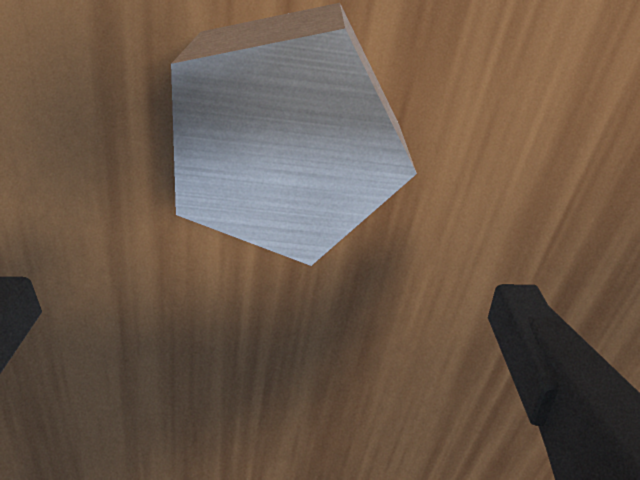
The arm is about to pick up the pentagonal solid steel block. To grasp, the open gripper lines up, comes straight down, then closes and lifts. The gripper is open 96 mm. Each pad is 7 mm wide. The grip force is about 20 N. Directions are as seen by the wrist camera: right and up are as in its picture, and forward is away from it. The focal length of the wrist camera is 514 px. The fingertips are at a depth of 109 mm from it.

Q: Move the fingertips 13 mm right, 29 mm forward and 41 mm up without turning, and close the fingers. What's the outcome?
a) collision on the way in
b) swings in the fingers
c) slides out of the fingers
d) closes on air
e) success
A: e

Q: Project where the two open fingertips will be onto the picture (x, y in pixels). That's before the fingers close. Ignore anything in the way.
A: [144, 129] and [502, 136]

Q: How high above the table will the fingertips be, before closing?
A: 10 mm

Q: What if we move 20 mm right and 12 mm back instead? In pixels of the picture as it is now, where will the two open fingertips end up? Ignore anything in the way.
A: [111, 301] and [617, 309]

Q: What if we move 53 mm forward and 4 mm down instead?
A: [130, 288] and [435, 293]
